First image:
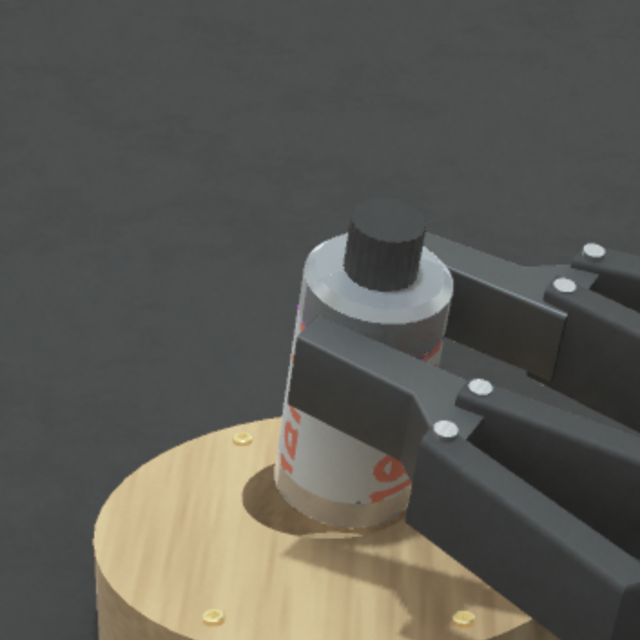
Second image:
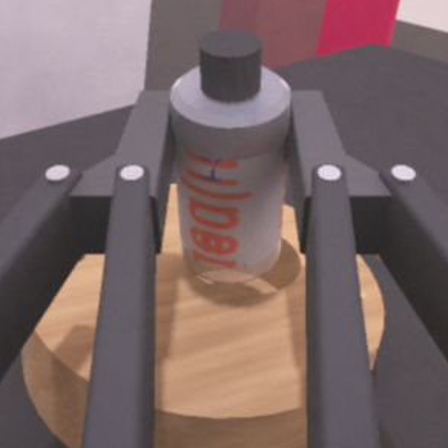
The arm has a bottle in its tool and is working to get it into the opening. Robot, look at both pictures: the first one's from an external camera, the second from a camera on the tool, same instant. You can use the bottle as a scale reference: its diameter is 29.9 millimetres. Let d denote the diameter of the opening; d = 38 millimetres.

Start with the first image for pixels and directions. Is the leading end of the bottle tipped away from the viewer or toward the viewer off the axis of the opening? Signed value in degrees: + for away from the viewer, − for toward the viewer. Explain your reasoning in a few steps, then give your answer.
If it were straight, the bottle would be seen about 61° from end-on
It's seen about 49° from end-on
Its back end leans 61 - 49 = 12° toward the viewer, so its leading end points away from the viewer
Final answer: 12
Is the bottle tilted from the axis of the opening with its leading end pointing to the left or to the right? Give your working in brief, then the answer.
Leading end at (343, 486)
50 mm back along its center line: (375, 298)
If it were straight, that would be at (341, 269)
The difference has a component of 33.1 px to the right
At about 4.97 px/mm, that's 33.1 / 4.97 = 6.7 mm
Its back end leans asin(6.7 / 50) = 8° that way, so its leading end points to the left
Final answer: Left
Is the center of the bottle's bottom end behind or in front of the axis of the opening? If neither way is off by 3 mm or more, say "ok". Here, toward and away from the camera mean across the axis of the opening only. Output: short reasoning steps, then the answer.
The first image: leading end at (343, 486), opening at (329, 494)
The second image: leading end at (230, 249), opening at (241, 254)
Let g be the gap along the axis, d the offset away from the first image's camera, and s the offset to the right in the first image
s ≈ 2.9 mm
In the first image it looks 1.7 mm out along the axis: 0.88 g + 0.48 d = 1.7
In the second image it looks -3.6 mm across the axis (right is positive): 0.82 d + 0.58 s = -3.6
Solving: g = 5.4 mm, d = -6.4 mm
Final answer: In front
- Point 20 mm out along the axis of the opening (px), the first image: (328, 411)
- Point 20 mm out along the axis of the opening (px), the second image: (250, 199)
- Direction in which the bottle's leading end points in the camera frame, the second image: [0.00, 0.82, 0.57]
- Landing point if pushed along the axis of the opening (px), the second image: (228, 263)
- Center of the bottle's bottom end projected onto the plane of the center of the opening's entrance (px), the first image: (343, 508)
